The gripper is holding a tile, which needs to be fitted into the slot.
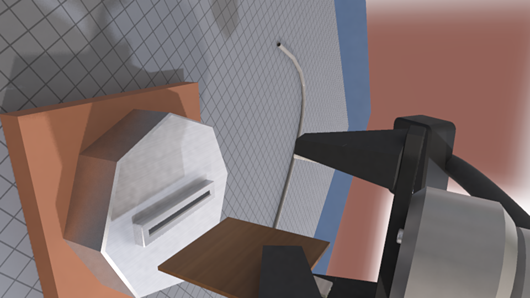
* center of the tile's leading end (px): x=196, y=240
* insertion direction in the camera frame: [-0.90, -0.13, 0.42]
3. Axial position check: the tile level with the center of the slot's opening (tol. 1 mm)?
no
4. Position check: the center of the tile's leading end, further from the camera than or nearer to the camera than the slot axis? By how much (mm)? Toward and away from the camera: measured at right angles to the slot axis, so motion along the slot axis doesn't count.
11.0 mm nearer
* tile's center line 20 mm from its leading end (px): x=228, y=249
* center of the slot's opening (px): x=183, y=210
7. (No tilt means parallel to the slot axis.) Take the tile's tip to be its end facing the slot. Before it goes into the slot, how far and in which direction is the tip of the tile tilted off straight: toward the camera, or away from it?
5.1° away from the camera
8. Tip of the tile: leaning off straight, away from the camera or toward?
Away
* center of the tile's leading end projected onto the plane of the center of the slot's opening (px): x=164, y=230
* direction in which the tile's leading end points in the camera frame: [-0.86, -0.11, 0.50]
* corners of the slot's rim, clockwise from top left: x=149, y=230, x=210, y=189, x=210, y=194, x=150, y=235
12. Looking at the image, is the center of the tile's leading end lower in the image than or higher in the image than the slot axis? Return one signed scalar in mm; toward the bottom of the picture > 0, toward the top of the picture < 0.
13.3
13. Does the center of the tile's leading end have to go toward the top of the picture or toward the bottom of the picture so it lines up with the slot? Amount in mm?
13.3 mm up
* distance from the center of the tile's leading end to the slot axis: 17.3 mm
